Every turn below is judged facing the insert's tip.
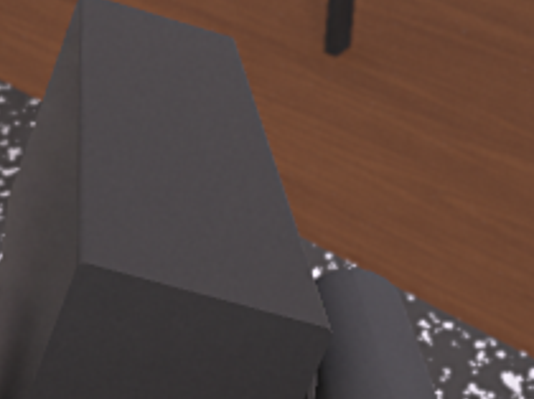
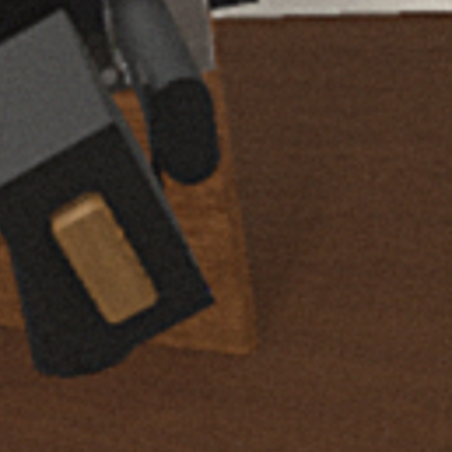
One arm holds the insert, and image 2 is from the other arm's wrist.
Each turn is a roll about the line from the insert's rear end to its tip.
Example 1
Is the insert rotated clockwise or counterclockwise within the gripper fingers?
counterclockwise
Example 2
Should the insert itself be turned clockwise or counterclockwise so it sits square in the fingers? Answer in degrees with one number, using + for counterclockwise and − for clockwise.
-18.9
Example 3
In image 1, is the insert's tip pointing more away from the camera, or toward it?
away
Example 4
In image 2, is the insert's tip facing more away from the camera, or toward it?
toward
